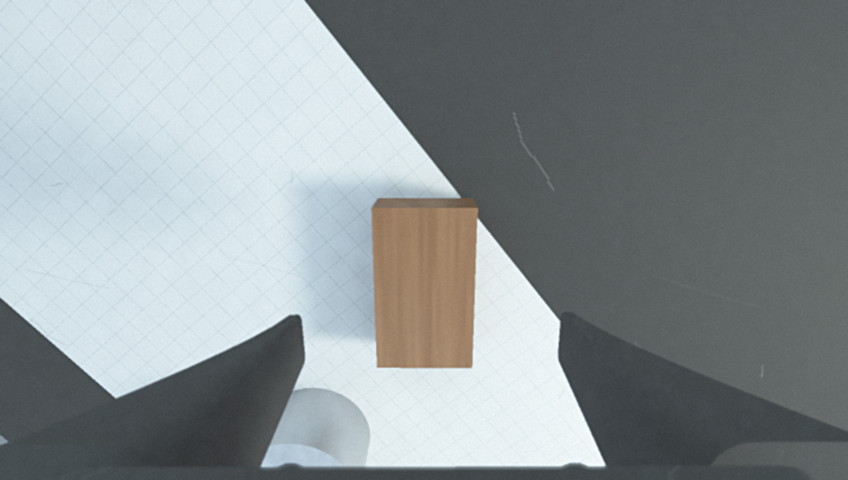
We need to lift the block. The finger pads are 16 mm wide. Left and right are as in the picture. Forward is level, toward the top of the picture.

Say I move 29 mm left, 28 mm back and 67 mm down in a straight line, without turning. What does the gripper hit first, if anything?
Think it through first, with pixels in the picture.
Path of the gripper's tip: [430, 337] to [367, 321]
Height above the table: 81 mm to 14 mm
After 68 mm, a finger hits the block at [457, 336].
Answer: The block
